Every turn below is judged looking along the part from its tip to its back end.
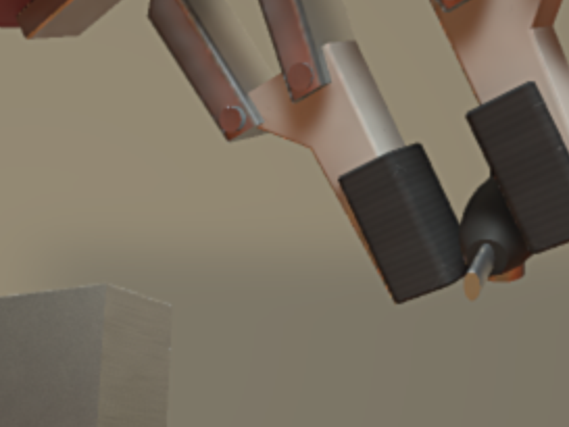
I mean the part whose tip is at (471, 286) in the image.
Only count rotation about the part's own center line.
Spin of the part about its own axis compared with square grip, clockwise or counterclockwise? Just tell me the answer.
clockwise
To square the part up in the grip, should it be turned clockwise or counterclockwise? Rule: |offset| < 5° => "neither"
counterclockwise
